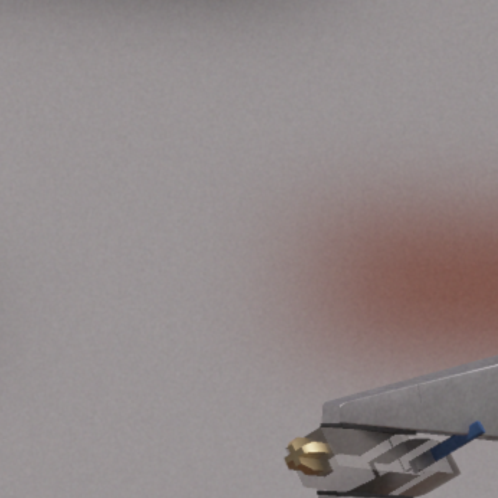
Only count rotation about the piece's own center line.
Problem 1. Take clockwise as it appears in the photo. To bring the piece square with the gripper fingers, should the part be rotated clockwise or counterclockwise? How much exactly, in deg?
Clockwise, 31.4 degrees
